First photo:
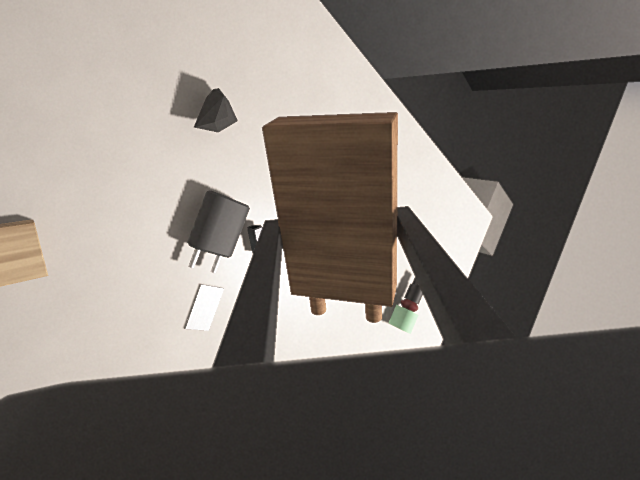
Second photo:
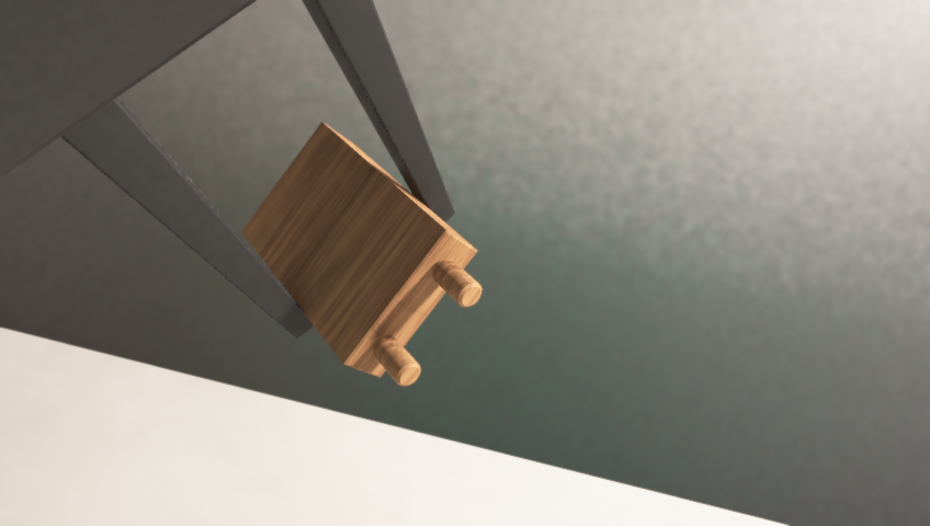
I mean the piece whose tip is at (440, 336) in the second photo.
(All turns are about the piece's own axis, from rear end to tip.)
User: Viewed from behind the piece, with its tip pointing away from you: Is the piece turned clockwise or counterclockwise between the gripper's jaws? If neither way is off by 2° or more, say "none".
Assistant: clockwise

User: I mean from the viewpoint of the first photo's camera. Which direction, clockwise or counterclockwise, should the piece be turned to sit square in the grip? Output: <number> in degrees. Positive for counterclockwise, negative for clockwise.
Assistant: +20

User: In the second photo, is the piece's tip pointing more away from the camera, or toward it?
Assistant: toward

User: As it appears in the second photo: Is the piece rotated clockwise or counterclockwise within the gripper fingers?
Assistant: counterclockwise
